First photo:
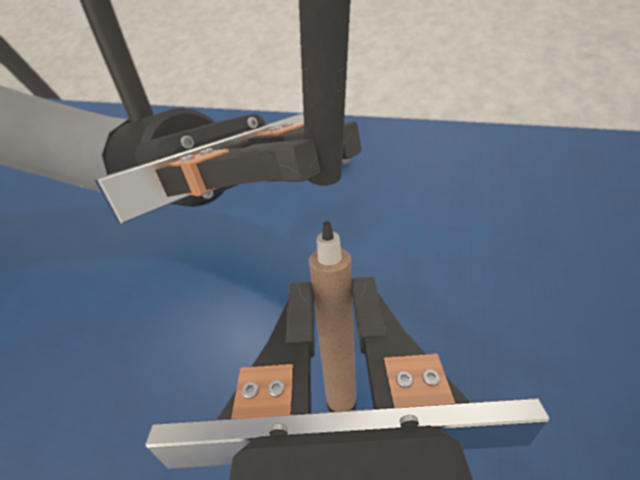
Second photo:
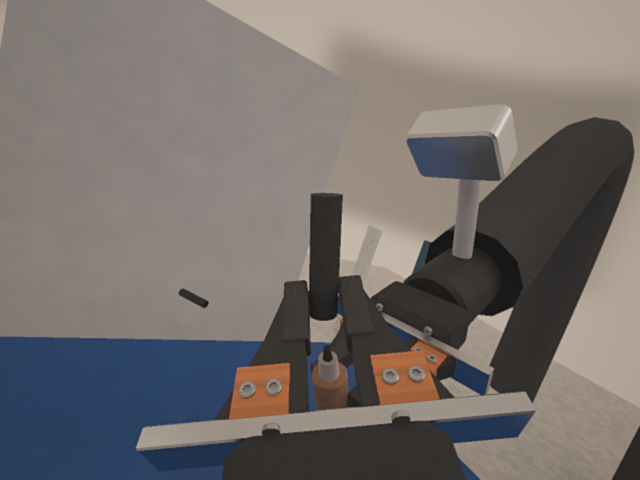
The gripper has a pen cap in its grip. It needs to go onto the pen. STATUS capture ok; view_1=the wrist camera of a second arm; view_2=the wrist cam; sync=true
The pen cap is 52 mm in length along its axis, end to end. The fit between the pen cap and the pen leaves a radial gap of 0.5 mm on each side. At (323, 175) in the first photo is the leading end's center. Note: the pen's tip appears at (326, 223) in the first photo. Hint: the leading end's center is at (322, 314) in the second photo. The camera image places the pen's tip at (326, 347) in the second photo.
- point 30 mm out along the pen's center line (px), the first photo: (320, 145)
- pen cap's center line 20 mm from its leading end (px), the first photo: (323, 121)
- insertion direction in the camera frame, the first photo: [0.08, 0.84, 0.54]
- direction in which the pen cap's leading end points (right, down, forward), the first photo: [0.00, 0.70, 0.71]
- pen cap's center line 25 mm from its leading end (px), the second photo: (324, 259)
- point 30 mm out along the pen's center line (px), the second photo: (321, 293)
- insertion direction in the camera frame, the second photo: [0.08, 0.89, 0.44]
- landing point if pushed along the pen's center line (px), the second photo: (326, 347)
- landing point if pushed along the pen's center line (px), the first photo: (327, 222)
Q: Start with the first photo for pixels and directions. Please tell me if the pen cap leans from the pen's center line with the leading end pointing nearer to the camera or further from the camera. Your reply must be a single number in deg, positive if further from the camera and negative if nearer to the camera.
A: +12.7
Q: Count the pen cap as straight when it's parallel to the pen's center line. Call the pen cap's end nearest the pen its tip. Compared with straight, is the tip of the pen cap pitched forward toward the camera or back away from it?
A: The tip is pitched back away from the camera.
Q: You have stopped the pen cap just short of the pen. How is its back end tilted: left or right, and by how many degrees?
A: Right, 4.1°
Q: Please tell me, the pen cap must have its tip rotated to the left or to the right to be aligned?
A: To the right.
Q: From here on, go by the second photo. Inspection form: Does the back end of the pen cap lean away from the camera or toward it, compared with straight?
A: The back end leans 11.6° away from the camera.
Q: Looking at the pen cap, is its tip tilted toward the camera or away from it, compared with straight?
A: toward
